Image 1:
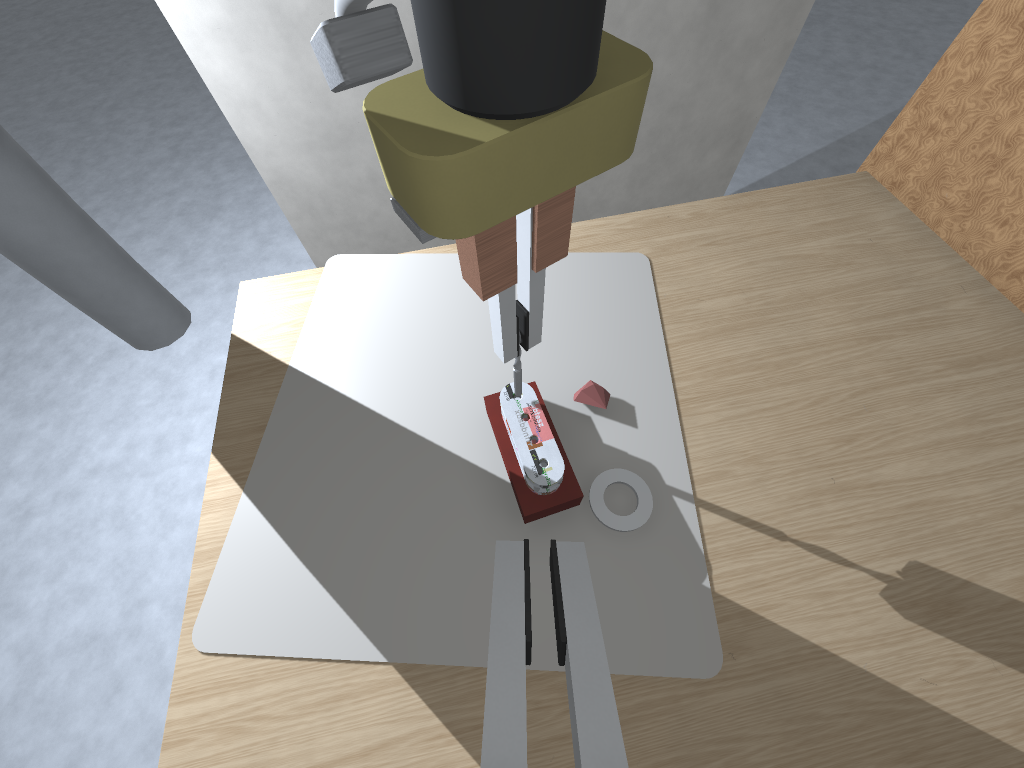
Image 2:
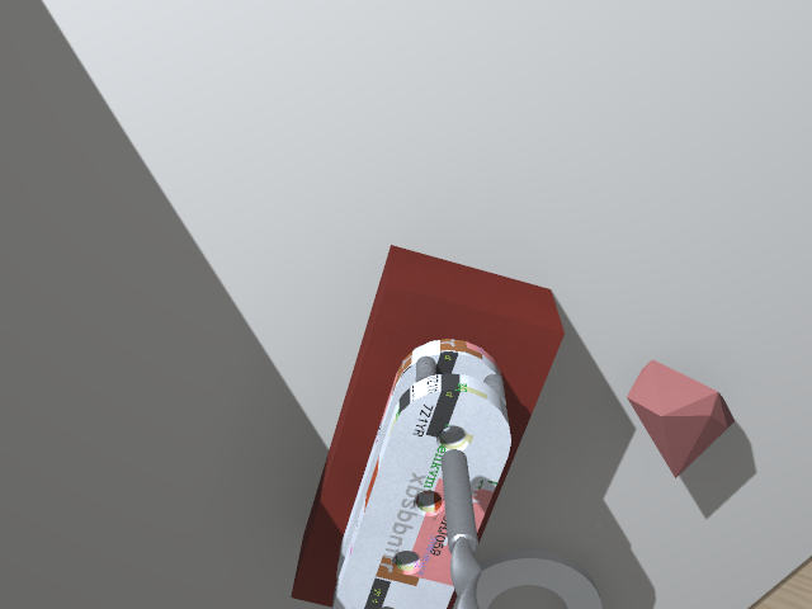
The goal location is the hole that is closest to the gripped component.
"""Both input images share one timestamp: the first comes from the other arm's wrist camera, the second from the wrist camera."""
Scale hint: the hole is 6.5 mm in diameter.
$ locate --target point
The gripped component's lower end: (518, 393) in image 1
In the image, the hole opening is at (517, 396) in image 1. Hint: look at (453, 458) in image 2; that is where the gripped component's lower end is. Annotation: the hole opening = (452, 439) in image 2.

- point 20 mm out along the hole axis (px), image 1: (517, 383)
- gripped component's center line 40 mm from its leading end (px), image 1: (517, 362)
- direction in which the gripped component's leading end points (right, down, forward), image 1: [0.04, 0.53, 0.84]
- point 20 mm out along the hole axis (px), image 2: (454, 490)
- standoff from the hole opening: 6.4 mm
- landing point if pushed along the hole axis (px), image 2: (453, 443)
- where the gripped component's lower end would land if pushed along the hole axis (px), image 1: (518, 397)
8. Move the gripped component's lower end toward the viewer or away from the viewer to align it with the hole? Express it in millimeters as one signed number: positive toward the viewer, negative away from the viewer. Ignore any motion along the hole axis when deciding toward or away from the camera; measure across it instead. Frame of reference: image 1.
-0.8
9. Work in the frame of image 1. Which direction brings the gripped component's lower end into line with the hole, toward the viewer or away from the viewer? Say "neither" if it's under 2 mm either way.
neither
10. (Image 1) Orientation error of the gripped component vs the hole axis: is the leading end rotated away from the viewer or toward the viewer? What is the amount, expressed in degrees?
toward, 3°
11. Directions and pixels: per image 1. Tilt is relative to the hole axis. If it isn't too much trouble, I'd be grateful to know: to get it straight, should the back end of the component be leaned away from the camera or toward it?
Toward
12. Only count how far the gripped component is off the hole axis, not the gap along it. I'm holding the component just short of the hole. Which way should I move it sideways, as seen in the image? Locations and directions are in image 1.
Left.
